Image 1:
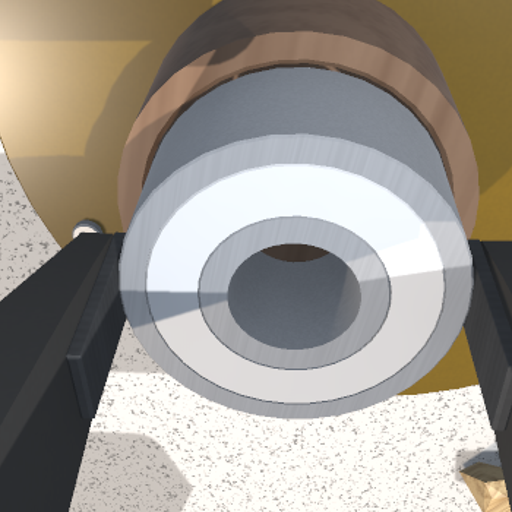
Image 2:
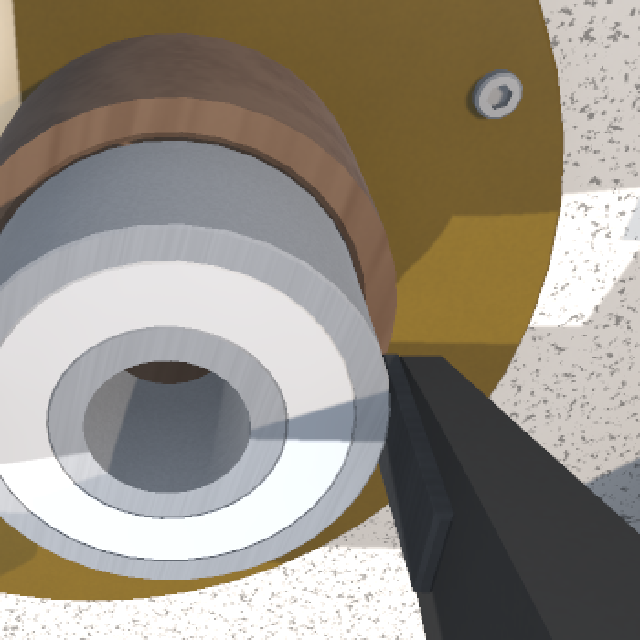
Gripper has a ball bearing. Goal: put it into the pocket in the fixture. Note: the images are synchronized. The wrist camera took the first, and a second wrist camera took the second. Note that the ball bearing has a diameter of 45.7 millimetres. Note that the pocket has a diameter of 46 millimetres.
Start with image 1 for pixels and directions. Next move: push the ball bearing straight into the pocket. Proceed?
Yes. It's lined up and straight, so push it straight in.
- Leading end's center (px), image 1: [296, 215]
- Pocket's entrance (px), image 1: [296, 214]
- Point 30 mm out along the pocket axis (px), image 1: [293, 343]
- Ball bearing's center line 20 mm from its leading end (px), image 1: [294, 294]
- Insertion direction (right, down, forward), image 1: [0.04, -0.62, 0.79]
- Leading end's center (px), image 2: [168, 325]
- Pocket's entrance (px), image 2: [168, 325]
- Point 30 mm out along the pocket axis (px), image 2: [165, 486]
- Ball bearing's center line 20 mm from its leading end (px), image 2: [166, 424]
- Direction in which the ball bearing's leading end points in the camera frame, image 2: [0.04, -0.62, 0.79]
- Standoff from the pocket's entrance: 0.2 mm
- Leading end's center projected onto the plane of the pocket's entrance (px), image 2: [168, 324]
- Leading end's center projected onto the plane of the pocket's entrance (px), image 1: [296, 214]
